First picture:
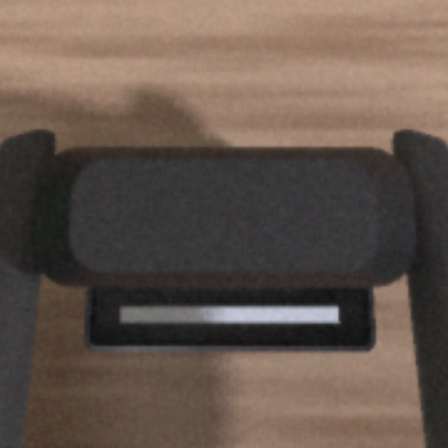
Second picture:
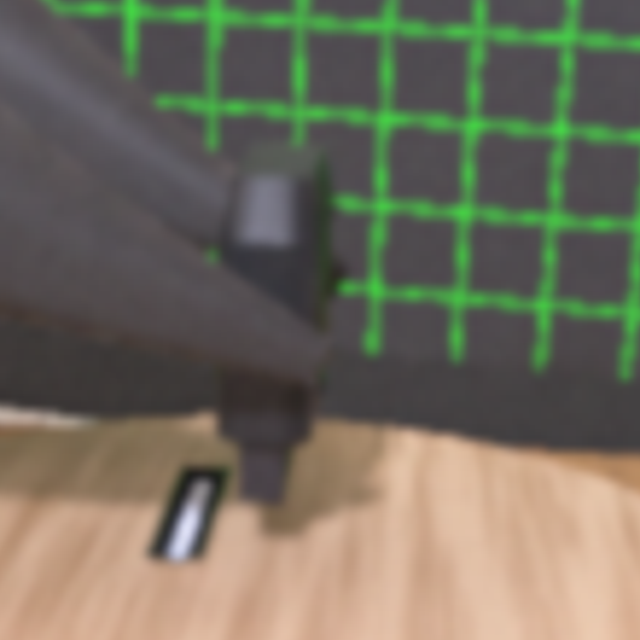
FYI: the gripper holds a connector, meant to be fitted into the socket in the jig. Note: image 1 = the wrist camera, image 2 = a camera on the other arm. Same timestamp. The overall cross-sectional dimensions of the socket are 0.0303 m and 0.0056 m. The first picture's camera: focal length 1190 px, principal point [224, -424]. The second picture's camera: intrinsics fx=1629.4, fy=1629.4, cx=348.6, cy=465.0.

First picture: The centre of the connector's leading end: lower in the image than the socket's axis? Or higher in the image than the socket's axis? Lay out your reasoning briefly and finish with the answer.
Leading end at [224, 217], socket at [229, 315]
Gap along the axis ≈ 6.5 mm
Pushed straight in, it lands at [224, 218]
Its miss has a component of 97.1 px up in the image
Scale that way ≈ 10.46 px/mm
Offset = 97.1 / 10.46 = 9.3 mm
Final answer: Higher
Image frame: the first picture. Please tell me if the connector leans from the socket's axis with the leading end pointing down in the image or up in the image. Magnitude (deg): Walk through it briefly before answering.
Leading end at [224, 217]
30 mm back along its center line: [224, 215]
If it were straight, that would be at [224, 215]
The difference has a component of 0.0 px down in the image
At about 13.29 px/mm, that's 0.0 / 13.29 = 0.0 mm
Its tail end leans asin(0.0 / 30) = 0° that way
Final answer: 0°
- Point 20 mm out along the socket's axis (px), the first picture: [230, 329]
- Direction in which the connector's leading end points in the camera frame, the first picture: [0.00, 0.48, 0.88]
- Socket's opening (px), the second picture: [191, 509]
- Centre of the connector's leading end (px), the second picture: [272, 460]
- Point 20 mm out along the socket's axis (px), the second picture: [194, 346]
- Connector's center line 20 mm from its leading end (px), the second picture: [277, 293]
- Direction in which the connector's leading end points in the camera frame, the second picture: [-0.05, 0.94, 0.33]
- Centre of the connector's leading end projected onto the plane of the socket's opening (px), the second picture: [270, 512]
